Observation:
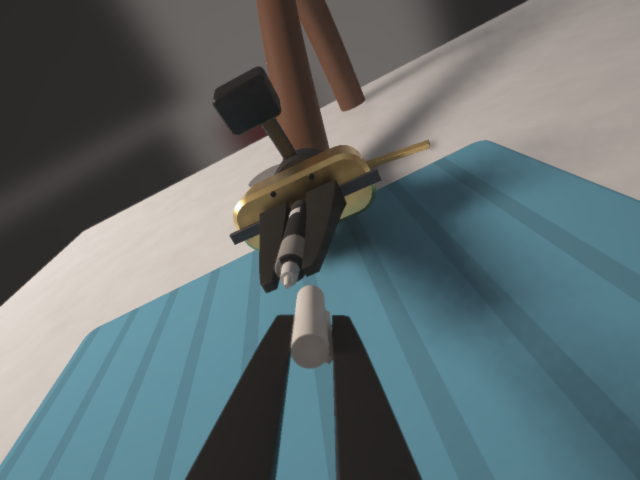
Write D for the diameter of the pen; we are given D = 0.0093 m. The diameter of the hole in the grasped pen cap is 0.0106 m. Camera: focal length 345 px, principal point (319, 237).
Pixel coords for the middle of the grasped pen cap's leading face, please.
(310, 297)
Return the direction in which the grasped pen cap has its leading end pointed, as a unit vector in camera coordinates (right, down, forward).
[-0.02, -0.21, 0.98]
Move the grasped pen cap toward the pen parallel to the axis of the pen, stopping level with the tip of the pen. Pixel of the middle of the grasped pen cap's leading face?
(310, 294)
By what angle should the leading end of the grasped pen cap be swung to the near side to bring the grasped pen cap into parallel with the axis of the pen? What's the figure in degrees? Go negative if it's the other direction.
+11
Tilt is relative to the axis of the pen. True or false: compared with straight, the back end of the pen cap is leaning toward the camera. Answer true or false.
true
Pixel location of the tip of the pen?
(287, 286)
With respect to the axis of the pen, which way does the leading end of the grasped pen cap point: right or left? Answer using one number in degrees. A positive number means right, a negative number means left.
-1
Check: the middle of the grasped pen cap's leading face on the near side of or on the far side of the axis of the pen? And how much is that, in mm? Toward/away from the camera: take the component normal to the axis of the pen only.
2.6 mm to the far side
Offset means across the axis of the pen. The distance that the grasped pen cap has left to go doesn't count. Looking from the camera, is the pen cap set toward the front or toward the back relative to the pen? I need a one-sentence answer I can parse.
It is set toward the back.
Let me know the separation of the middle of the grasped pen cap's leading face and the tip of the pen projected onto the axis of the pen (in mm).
3.4
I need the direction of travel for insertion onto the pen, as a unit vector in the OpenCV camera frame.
[0.01, -0.38, 0.92]
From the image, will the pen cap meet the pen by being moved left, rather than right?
Yes
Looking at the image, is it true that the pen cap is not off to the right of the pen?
No
